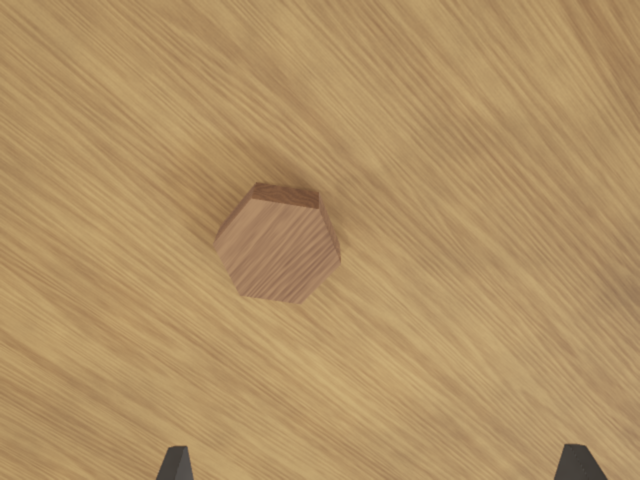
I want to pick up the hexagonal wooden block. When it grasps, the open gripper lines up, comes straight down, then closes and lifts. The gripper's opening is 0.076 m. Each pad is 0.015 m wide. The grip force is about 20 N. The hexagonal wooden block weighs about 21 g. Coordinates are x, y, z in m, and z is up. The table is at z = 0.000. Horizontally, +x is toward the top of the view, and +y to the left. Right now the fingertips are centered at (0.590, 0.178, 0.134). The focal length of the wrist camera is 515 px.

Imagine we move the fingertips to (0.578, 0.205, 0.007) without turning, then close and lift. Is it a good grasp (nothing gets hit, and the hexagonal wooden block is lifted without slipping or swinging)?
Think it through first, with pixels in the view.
Open fingertips: (196, 233) and (370, 232)
Their height above the table: 0.007 m
Way in: clear.
The fingers overlap it by 0.011 m from their tips.
Width at the pads: 0.052 m
Once gripped, the pads press on it about 10° from head-on.
Weight: about 21 g
Center of mass: (279, 244), 0.004 m horizontally from the middle of where it's gripped
The pads can hold that.
Answer: Yes.
